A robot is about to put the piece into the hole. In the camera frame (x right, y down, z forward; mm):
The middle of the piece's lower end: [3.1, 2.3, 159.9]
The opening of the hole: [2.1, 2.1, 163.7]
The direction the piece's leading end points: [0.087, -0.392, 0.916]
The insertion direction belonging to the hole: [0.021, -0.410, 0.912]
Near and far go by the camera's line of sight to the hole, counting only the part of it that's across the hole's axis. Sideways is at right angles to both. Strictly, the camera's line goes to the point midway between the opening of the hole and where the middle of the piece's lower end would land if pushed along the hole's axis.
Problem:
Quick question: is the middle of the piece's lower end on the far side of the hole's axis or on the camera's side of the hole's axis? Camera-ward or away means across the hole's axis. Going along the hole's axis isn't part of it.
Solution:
camera's side
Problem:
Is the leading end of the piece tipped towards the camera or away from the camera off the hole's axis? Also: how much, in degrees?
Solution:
away, 1°
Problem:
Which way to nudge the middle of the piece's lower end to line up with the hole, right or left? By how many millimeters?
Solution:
left, 1.1 mm
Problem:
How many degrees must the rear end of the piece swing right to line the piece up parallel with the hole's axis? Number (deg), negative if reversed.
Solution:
4
